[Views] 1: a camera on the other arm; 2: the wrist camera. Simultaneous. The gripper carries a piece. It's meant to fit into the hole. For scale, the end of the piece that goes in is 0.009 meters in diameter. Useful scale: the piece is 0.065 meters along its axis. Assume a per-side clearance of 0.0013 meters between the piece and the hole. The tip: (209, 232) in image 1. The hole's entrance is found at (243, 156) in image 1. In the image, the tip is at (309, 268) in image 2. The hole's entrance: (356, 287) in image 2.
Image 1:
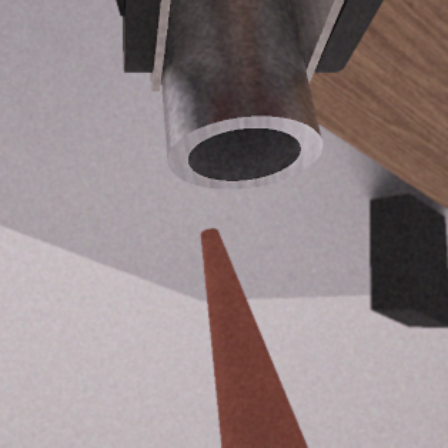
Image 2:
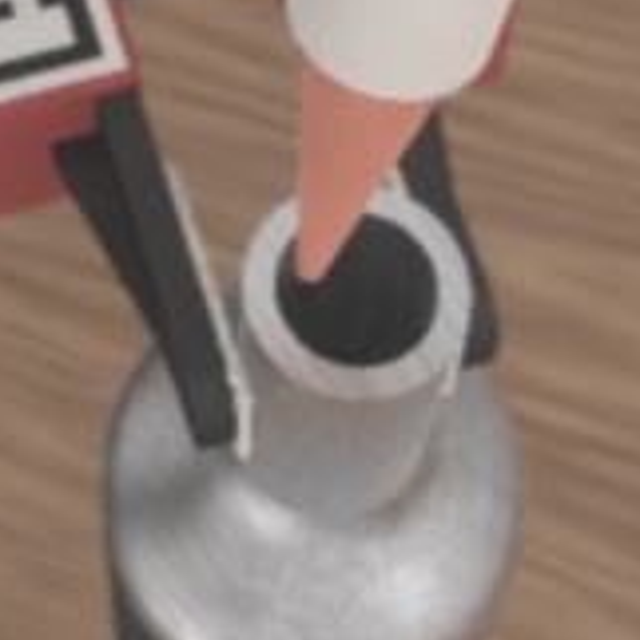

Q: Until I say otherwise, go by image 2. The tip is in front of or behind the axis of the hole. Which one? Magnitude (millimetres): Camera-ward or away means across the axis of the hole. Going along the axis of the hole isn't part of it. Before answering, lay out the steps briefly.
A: Image 2: tip at (309, 268), hole at (356, 287)
Image 1: tip at (209, 232), hole at (243, 156)
Let g be the gap along the axis, d the offset away from image 2's camera, and s the offset to the right in image 2
s ≈ -3.4 mm
In image 2 it looks 0.4 mm out along the axis: 0.39 g + 0.92 d + 0.03 s = 0.4
In image 1 it looks 7.0 mm out along the axis: 0.89 g - 0.33 d + 0.32 s = 7.0
Solving: g = 8.0 mm, d = -2.9 mm
=> in front, 2.9 mm
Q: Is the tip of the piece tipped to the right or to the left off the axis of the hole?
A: left
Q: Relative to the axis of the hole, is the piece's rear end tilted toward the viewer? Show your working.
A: Tip at (309, 268)
20 mm back along its center line: (362, 99)
If it were straight, that would be at (331, 127)
The difference has a component of 34.9 px away from the viewer
At about 15.59 px/mm, that's 34.9 / 15.59 = 2.2 mm
Its rear end leans asin(2.2 / 20) = 6° that way, so its tip points toward the viewer
=> no
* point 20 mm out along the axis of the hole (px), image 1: (274, 358)
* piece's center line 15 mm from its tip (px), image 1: (250, 395)
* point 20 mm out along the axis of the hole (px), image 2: (384, 159)
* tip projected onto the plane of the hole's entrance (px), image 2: (301, 314)
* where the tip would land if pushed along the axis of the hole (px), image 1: (201, 160)
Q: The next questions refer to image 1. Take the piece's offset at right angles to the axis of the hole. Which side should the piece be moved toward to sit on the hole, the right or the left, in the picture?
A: right
